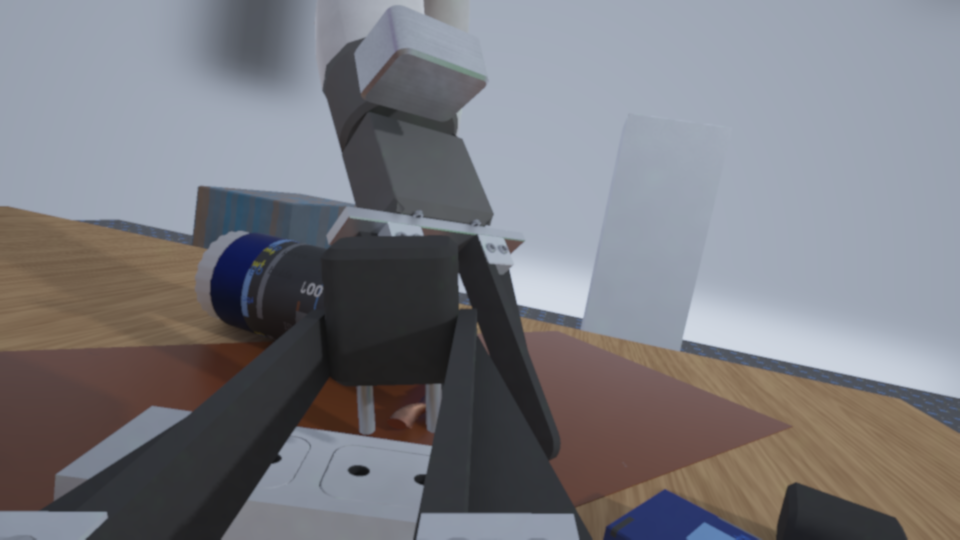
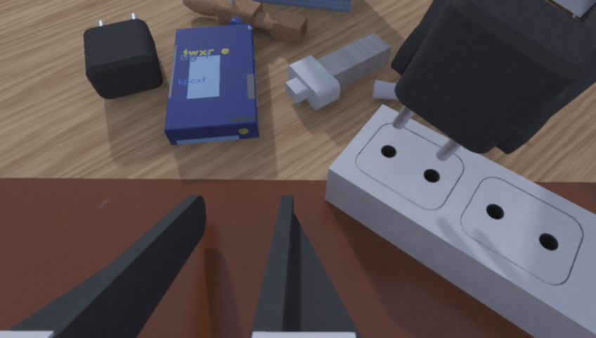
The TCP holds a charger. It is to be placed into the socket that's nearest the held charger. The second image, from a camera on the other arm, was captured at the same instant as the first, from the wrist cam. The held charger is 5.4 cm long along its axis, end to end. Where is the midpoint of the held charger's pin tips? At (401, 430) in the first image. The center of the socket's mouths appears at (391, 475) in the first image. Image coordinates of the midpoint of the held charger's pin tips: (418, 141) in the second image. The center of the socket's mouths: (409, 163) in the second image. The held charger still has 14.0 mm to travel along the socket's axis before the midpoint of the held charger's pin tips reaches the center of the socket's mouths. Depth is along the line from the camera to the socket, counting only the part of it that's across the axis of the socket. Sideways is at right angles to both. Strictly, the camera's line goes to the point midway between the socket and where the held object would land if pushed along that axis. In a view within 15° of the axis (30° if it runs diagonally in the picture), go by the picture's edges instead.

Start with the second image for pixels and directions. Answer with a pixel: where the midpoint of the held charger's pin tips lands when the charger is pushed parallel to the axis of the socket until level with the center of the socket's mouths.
(408, 162)

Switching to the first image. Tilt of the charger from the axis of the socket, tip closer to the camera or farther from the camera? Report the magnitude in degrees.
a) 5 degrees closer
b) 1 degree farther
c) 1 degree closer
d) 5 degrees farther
d

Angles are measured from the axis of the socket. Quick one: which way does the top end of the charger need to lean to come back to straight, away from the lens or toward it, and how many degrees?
Away from the lens, 5°

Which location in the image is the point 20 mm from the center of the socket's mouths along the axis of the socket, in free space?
(402, 409)

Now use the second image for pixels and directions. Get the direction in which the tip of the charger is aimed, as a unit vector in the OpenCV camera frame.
[-0.19, 0.48, 0.85]

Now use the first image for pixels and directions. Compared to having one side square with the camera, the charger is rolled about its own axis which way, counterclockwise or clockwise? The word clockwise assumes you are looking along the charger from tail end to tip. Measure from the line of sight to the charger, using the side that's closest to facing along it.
Clockwise

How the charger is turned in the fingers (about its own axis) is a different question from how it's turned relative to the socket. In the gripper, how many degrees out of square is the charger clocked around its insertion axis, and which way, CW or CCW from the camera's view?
3° CCW

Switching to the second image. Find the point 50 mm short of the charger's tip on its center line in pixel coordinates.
(516, 28)

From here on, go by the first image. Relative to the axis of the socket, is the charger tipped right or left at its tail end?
Left

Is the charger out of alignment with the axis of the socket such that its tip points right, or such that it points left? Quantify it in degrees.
Right, 11 degrees

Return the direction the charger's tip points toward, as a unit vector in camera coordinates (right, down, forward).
[0.01, 0.97, 0.23]

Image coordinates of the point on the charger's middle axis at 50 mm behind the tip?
(392, 258)

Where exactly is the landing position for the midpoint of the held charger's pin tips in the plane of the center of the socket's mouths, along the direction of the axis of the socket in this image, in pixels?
(393, 475)

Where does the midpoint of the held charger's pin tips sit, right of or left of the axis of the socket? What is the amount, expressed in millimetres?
Right, 1 mm

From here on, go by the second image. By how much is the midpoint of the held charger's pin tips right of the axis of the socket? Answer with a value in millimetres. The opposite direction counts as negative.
0
